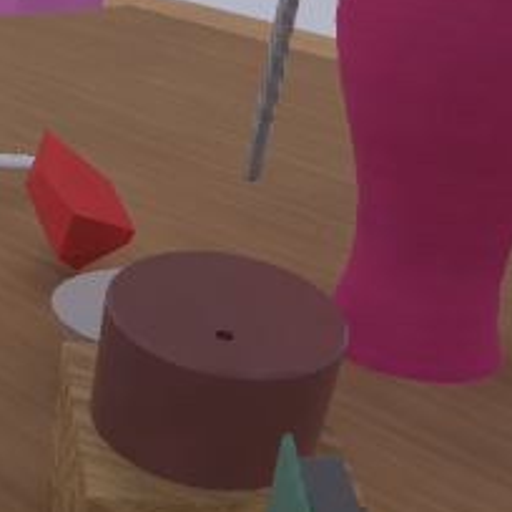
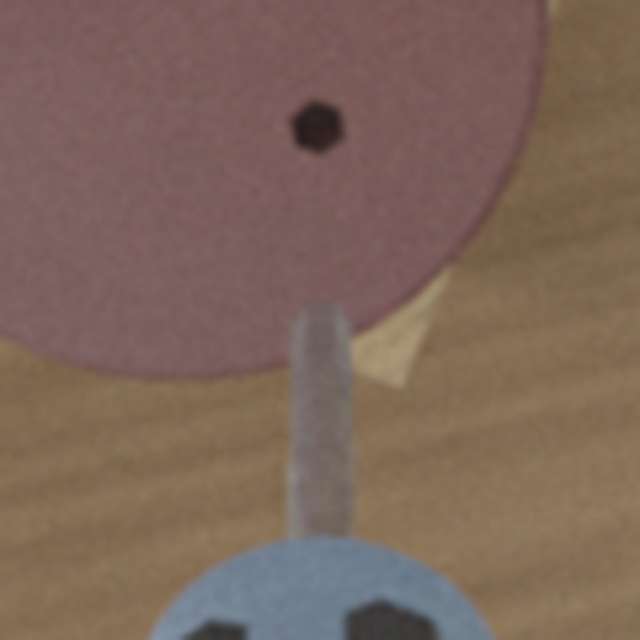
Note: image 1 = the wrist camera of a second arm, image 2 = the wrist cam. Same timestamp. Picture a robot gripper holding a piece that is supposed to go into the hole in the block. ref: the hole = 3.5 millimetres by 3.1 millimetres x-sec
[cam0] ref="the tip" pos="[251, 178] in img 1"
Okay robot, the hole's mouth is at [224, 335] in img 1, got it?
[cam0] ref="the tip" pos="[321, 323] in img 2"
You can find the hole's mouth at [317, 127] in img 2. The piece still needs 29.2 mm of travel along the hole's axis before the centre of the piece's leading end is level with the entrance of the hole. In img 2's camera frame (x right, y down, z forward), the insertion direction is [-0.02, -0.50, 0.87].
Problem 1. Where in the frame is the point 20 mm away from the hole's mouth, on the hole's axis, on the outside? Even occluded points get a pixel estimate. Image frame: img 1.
[247, 231]

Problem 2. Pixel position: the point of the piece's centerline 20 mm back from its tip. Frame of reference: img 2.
[321, 473]

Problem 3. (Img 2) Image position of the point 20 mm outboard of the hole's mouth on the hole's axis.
[326, 243]

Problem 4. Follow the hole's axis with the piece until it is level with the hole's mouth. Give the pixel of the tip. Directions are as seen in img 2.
[309, 144]

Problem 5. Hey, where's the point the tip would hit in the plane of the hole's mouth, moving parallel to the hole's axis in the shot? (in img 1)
[218, 334]

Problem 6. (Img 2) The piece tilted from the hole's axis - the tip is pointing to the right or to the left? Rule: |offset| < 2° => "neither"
neither

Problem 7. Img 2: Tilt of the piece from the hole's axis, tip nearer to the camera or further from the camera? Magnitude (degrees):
Further, 1°

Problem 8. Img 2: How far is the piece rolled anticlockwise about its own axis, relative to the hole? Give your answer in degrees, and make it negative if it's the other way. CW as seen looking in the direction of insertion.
20

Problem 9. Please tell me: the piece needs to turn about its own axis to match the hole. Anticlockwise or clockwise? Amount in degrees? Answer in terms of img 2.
Clockwise, 20°
